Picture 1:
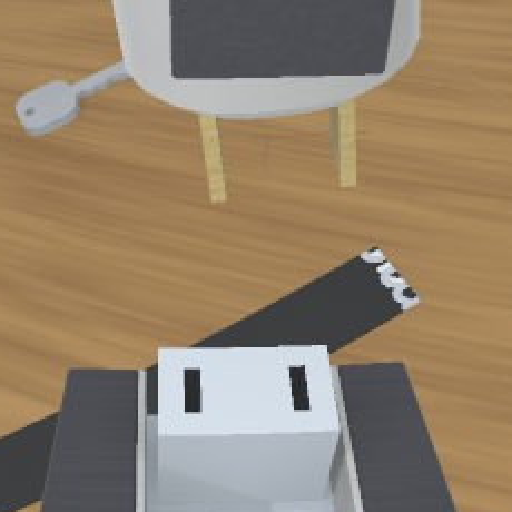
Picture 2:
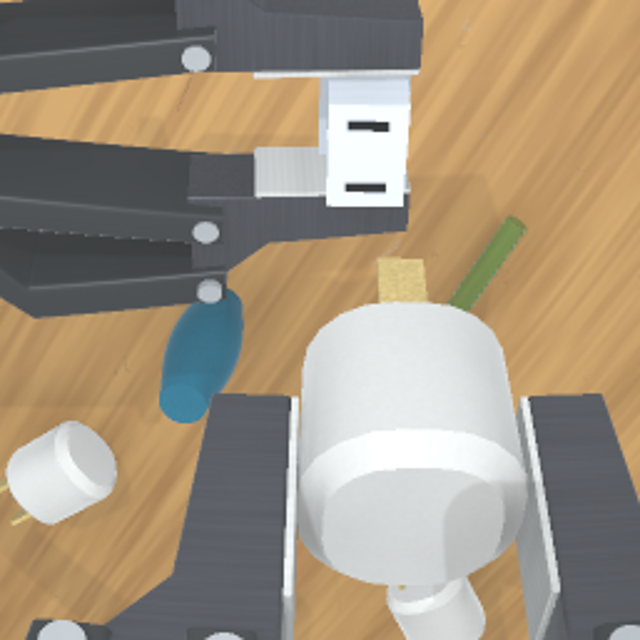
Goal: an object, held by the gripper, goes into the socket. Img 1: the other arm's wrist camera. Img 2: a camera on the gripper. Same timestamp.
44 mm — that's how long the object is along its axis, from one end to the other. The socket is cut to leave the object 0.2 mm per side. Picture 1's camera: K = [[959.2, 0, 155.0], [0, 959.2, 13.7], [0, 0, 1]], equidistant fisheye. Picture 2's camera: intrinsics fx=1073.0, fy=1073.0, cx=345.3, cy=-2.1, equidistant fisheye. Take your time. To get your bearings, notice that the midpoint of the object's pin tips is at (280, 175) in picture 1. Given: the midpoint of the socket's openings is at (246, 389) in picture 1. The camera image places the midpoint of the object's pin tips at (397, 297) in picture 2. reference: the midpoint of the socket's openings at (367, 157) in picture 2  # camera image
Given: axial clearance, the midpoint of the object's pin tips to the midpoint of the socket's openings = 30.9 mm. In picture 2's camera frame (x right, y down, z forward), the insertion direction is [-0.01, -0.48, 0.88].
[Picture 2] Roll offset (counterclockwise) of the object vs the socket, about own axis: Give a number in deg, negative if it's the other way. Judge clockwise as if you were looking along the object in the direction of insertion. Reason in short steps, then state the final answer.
Across its tip, its midline runs from (375, 297) to (419, 297)
Matched to the socket, that would run from (375, 297) to (419, 297)
So it's rolled about 0°
Answer: 0

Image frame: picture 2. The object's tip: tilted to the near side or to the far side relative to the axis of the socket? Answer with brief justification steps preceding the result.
If it were straight, the object would be seen about 45° from end-on
It's seen about 37° from end-on
Its back end leans 45 - 37 = 8° to the near side, so its tip points to the far side
Answer: far side

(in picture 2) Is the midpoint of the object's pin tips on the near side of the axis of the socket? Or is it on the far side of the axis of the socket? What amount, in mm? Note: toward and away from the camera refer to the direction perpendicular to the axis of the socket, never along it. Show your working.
Picture 2: tip at (397, 297), socket at (367, 157)
Picture 1: tip at (280, 175), socket at (246, 389)
Let g be the gap along the axis, d the offset away from picture 2's camera, and s the offset to the right in picture 2
s ≈ 3.4 mm
In picture 2 it looks 20.3 mm out along the axis: 0.6 g + 0.8 d - 0.01 s = 20.3
In picture 1 it looks 1.2 mm across the axis (right is positive): 0.97 d - 0.24 s = 1.2
Solving: g = 31.1 mm, d = 2.1 mm
Answer: far side, 2.1 mm
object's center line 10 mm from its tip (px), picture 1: (274, 96)
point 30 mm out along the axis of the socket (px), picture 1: (265, 207)
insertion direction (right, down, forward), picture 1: [0.00, 0.85, 0.52]
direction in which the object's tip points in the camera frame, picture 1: [0.14, 0.84, 0.53]
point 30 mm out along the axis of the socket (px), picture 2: (372, 283)
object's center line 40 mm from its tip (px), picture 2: (411, 503)
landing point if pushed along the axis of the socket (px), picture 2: (388, 166)
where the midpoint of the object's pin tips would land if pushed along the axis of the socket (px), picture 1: (258, 365)

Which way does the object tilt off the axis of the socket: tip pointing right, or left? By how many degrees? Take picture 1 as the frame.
right, 8 degrees

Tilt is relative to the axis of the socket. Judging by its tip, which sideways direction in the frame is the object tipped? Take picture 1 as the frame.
Right
